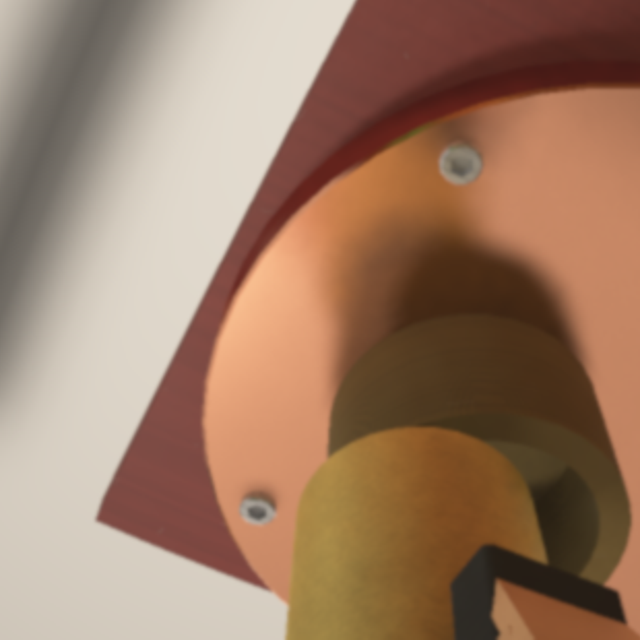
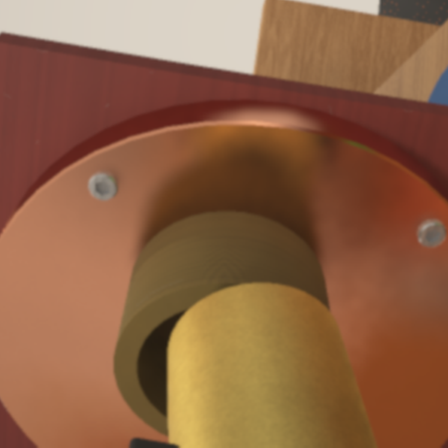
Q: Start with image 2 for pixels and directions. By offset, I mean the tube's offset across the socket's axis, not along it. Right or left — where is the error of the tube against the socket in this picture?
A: Right
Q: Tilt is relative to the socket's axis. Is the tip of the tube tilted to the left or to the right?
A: The tip is tilted to the left.
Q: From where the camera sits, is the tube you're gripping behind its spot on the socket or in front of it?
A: In front
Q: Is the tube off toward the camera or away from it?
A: toward
